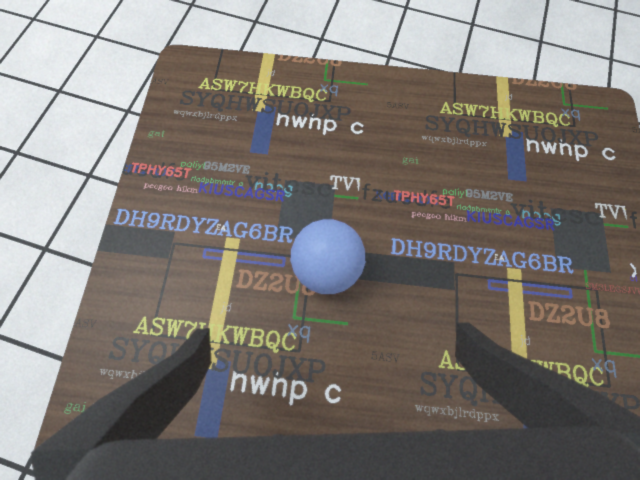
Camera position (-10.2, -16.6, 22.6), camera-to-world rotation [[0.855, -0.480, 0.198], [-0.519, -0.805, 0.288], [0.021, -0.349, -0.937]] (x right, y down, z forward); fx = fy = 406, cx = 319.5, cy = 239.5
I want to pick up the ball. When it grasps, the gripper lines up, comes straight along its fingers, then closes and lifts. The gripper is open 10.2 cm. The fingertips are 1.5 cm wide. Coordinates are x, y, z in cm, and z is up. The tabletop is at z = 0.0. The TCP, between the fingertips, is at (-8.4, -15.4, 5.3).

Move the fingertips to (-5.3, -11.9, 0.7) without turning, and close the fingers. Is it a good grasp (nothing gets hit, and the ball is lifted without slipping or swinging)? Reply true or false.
true

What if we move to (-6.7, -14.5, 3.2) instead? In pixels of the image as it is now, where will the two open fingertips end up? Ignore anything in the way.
(245, 313) and (458, 309)

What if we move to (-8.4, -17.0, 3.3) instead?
(236, 381) and (463, 376)

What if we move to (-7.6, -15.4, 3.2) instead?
(237, 340) and (455, 335)

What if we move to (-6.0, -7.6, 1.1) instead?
(206, 211) and (382, 208)

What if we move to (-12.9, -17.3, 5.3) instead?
(126, 449) and (394, 441)
